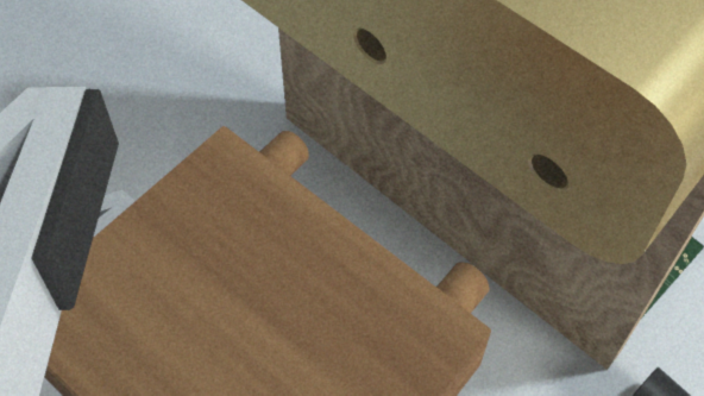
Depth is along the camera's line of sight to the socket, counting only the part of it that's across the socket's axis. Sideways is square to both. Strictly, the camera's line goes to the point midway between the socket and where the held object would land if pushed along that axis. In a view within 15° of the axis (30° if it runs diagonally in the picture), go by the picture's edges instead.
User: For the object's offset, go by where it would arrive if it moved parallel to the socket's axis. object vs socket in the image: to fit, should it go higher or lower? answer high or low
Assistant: high

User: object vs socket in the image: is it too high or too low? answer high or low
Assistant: low

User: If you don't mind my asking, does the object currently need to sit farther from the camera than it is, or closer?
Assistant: closer
